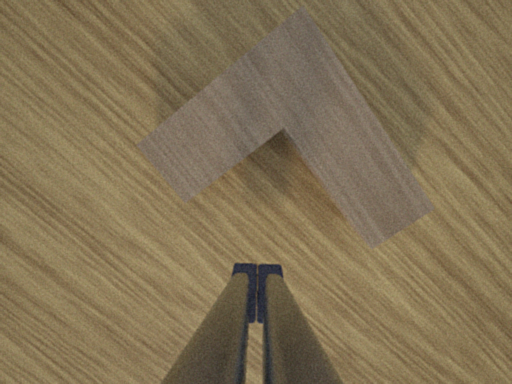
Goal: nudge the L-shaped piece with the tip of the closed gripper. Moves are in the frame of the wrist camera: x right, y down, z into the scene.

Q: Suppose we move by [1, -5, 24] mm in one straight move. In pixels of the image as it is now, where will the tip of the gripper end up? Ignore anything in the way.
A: [258, 250]

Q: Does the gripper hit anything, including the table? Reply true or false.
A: true
